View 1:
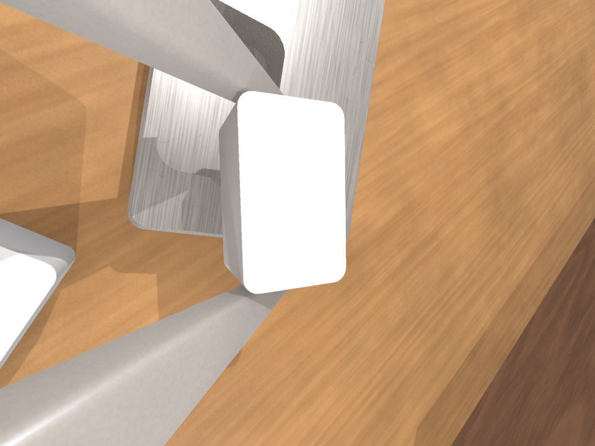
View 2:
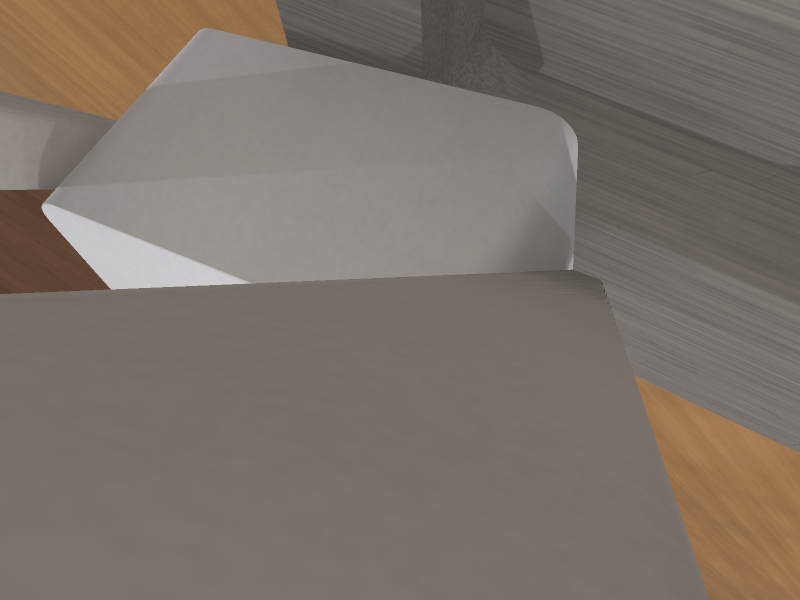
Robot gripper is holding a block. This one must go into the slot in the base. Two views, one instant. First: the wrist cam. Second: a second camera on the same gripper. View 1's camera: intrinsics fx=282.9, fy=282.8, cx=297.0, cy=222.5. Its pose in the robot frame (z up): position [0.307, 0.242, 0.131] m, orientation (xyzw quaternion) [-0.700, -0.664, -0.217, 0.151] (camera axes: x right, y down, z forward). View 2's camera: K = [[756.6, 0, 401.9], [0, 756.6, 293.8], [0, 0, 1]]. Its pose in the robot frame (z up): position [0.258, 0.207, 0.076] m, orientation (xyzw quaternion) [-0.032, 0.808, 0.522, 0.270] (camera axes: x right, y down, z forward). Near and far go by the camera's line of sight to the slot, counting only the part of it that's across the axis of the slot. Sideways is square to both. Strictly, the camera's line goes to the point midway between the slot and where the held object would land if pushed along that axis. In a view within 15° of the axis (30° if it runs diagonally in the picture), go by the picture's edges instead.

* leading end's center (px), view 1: [264, 197]
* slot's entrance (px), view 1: [226, 94]
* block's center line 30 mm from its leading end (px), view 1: [295, 194]
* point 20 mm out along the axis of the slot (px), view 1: [245, 74]
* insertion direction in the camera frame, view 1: [-0.50, -0.08, 0.86]
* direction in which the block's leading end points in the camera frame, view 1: [-0.40, -0.05, 0.91]
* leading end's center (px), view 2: [385, 157]
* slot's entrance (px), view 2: [683, 152]
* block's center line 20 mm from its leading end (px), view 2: [309, 270]
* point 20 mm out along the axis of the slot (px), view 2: [610, 311]
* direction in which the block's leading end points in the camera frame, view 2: [0.47, -0.78, 0.41]
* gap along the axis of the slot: 0.005 m
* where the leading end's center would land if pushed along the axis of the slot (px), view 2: [401, 131]
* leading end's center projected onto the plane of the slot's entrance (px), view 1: [259, 197]

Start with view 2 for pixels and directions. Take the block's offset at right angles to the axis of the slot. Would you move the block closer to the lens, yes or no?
Yes

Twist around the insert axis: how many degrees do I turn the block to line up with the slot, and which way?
11°, clockwise

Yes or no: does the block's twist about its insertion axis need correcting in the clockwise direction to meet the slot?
Yes

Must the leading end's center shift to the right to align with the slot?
yes

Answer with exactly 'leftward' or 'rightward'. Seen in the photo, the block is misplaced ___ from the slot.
leftward

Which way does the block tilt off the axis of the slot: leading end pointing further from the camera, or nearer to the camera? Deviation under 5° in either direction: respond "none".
further

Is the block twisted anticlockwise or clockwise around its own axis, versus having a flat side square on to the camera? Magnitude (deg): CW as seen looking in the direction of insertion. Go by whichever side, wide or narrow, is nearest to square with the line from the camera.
anticlockwise, 32°
